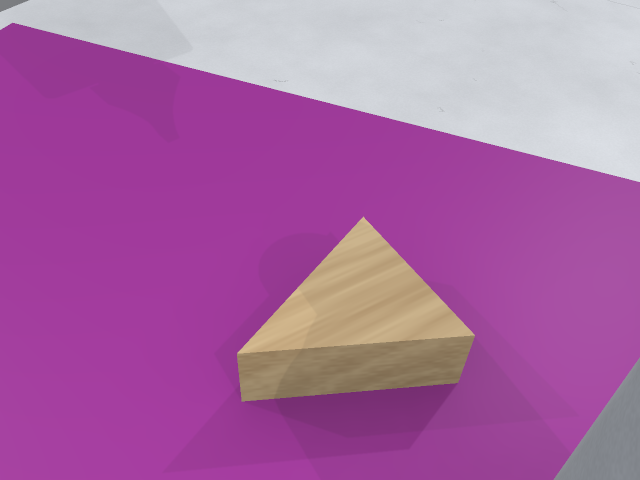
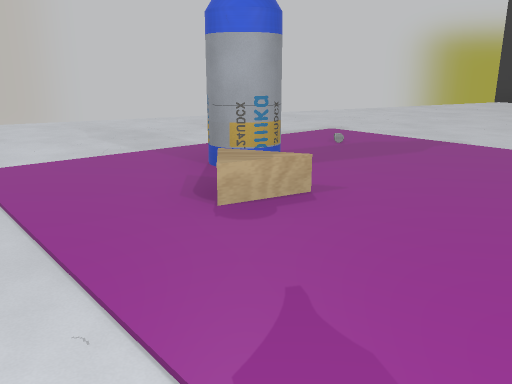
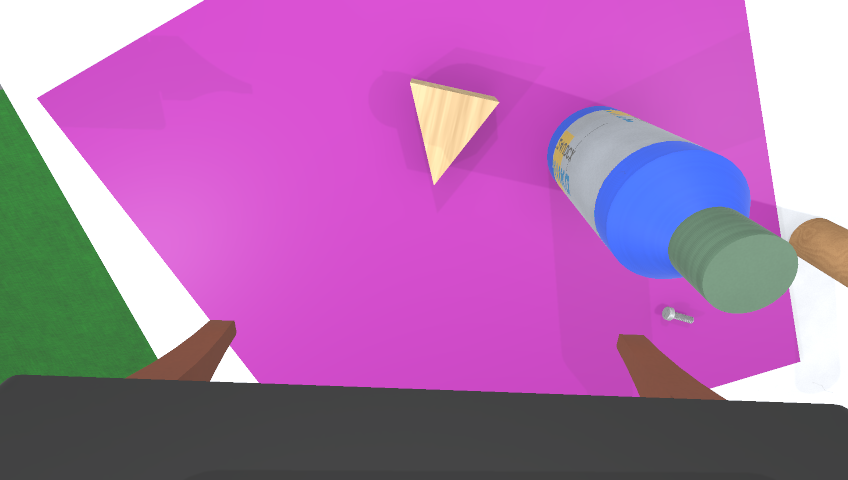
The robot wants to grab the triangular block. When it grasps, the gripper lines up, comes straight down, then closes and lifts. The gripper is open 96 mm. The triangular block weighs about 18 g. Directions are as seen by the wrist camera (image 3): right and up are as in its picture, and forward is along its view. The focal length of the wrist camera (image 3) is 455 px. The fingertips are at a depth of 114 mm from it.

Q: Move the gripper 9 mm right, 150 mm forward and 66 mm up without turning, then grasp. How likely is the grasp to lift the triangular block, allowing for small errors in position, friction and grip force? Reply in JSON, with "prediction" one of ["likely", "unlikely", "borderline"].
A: {"prediction": "borderline"}
